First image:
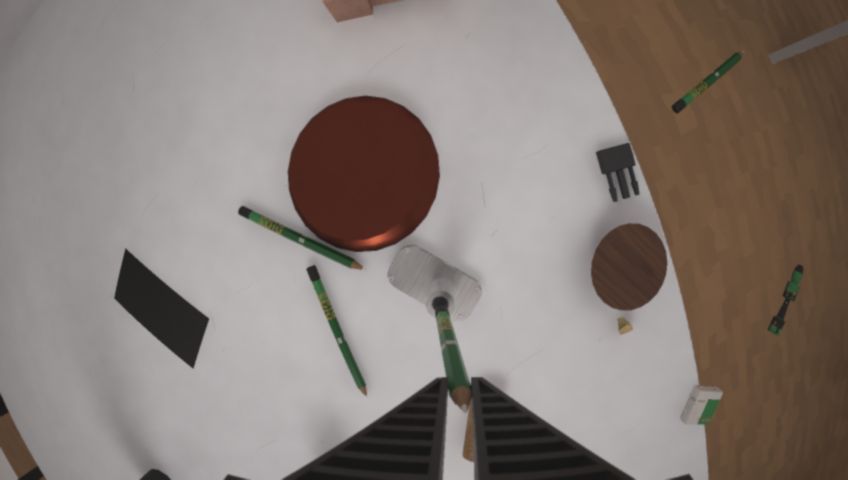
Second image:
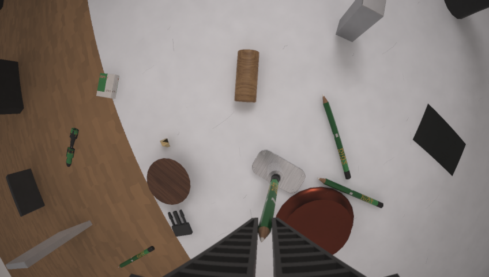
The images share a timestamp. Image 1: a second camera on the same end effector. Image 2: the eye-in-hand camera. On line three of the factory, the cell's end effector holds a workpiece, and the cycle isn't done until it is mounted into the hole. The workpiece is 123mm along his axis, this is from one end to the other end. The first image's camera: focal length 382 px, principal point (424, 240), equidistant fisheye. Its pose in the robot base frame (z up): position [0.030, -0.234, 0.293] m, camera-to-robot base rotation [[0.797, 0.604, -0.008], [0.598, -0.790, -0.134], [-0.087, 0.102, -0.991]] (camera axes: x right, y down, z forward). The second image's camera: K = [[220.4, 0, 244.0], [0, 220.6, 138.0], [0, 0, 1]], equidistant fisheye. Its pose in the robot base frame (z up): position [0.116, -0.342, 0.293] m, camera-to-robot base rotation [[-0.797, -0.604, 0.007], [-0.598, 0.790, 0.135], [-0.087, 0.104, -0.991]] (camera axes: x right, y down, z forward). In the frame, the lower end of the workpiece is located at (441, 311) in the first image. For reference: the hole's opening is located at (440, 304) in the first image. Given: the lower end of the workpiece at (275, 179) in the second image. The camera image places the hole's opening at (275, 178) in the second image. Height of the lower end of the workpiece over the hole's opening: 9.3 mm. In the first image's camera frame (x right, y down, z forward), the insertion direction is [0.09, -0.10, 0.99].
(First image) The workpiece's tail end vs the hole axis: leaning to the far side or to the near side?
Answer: near side

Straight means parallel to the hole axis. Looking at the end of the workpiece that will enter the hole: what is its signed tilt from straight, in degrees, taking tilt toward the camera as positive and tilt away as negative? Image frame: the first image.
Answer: -1.8°

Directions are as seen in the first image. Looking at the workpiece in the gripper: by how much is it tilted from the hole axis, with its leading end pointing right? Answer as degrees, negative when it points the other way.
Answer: -5.9

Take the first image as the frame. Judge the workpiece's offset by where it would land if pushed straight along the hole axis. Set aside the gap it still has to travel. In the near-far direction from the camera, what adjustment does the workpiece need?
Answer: Move it nearer the camera.

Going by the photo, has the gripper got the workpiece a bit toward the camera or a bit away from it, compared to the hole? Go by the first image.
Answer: A bit away from the camera, 1.8 mm.
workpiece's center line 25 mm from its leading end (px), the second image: (273, 186)
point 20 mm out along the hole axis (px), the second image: (276, 183)
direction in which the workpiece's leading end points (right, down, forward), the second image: [0.19, -0.12, 0.97]
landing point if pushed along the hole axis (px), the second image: (274, 176)
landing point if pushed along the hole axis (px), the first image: (442, 307)
